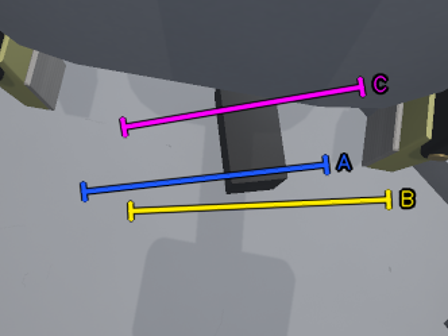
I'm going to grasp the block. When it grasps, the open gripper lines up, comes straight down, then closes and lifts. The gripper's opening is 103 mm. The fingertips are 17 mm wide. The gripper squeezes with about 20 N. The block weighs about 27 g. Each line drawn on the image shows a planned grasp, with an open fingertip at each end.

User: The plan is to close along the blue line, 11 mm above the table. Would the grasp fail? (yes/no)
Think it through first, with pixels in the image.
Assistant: Open fingertips: [84, 191] and [326, 164]
Way in: clear.
The fingers overlap it by 19 mm from their tips.
Width at the pads: 24 mm
Once gripped, the pads press on it about 5° from head-on.
Weight: about 27 g
Center of mass: [247, 132], 18 mm horizontally from the middle of where it's gripped
The pads can hold that.
Answer: no
